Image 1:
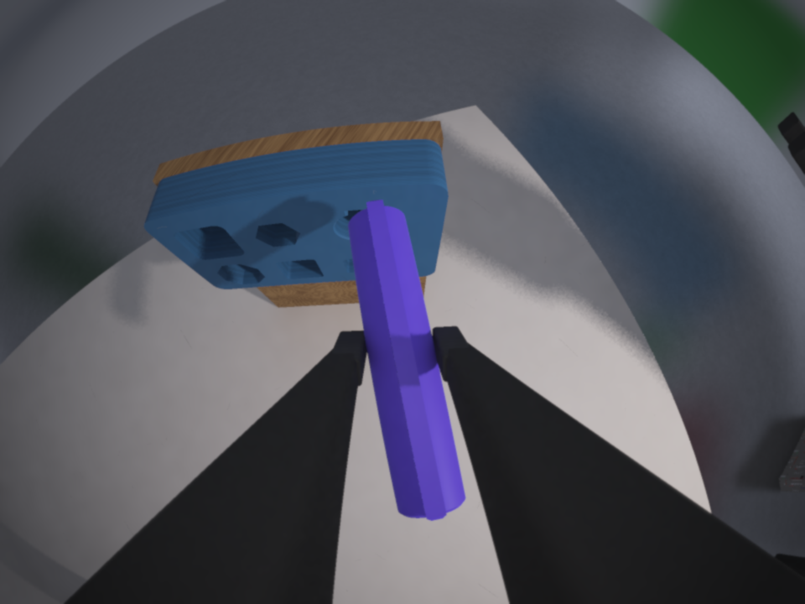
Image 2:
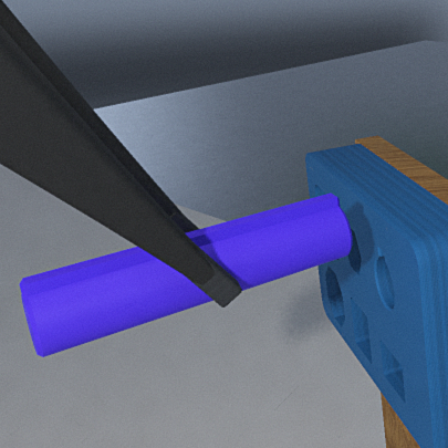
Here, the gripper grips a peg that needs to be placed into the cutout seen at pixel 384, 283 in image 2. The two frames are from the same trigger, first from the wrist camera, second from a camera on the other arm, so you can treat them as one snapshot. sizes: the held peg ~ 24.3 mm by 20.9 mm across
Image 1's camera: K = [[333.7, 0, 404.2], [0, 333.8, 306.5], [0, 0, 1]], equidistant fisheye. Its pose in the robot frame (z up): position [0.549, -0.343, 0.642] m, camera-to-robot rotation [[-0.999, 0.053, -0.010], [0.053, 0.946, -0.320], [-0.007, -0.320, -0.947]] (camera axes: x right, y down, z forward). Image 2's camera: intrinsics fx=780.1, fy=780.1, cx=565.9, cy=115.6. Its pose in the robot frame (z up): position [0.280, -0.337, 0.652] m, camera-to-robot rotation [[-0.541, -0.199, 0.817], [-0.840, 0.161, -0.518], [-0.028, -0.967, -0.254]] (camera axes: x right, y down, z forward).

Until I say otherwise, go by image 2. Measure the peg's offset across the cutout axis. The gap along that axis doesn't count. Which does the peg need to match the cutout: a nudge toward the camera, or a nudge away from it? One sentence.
It needs a nudge away from the camera.
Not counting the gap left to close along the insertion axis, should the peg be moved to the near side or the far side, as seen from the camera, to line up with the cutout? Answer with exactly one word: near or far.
far
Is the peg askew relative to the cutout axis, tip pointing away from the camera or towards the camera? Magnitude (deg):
Away, 7 degrees
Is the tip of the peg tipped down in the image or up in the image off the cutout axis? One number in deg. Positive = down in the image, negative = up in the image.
-4
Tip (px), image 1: (376, 220)
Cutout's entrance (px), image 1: (357, 228)
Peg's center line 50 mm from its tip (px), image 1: (402, 356)
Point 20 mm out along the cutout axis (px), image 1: (357, 266)
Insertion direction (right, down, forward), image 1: [-0.05, -0.95, 0.32]
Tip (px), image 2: (340, 228)
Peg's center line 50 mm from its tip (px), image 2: (200, 271)
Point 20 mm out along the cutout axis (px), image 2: (335, 296)
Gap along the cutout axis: 18.0 mm
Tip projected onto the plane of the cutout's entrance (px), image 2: (386, 217)
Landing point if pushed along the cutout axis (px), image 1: (375, 183)
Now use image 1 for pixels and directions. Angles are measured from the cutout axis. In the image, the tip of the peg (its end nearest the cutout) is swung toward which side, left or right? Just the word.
left
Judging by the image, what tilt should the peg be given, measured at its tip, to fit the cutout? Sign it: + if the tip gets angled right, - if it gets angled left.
8°
